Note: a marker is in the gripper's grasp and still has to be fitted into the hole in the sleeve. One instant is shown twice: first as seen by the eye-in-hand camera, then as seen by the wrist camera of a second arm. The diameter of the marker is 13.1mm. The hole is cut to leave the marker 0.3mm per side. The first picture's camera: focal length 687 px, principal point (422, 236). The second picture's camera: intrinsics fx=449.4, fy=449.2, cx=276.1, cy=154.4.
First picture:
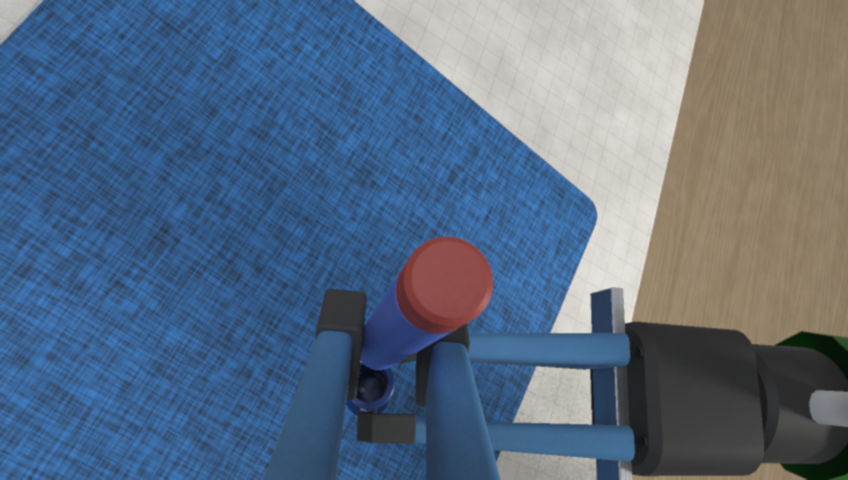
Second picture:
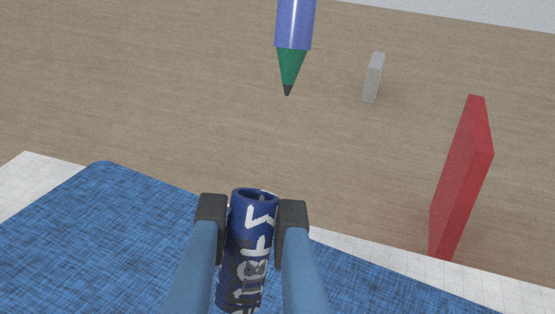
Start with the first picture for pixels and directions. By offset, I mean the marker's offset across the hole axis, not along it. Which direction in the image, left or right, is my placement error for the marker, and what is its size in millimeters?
Right, 1 mm

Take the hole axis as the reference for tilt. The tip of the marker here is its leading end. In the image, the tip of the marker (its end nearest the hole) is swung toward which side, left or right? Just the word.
left

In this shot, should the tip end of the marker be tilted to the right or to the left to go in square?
It should be tilted to the right.

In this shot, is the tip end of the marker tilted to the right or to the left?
It's tilted to the left.

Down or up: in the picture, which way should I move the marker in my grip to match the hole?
down

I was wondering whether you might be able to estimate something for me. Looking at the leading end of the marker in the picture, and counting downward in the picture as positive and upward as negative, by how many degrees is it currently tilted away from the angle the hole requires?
-4.2°

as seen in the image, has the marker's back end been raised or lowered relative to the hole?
it's been lowered.
